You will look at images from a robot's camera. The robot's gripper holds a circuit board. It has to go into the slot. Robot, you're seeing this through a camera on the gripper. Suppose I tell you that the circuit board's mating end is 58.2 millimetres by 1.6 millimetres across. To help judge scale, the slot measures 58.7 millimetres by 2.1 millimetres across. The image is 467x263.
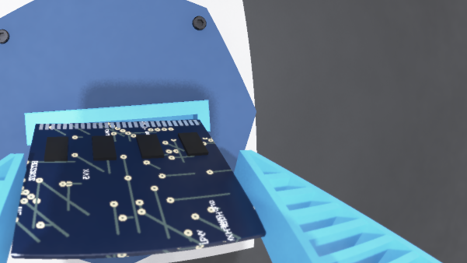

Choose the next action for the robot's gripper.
Tilt the circuit board's rear end 4 degrees to the left and 28 degrees toward the top of the picture, pivoting on its leading end. Turn it 4 degrees anticlockwise, as seen from its rear end. Then push it straight in.

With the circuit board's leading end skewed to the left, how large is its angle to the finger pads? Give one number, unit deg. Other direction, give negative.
+4
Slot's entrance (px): [119, 123]
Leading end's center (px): [120, 123]
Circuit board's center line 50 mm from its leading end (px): [146, 240]
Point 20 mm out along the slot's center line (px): [123, 126]

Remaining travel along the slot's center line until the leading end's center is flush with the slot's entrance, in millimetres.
Unclear from nearly end-on: probably 0 to 7 mm. A side view would help.
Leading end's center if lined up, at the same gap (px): [120, 123]
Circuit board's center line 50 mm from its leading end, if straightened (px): [137, 137]
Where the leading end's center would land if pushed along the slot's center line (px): [119, 123]
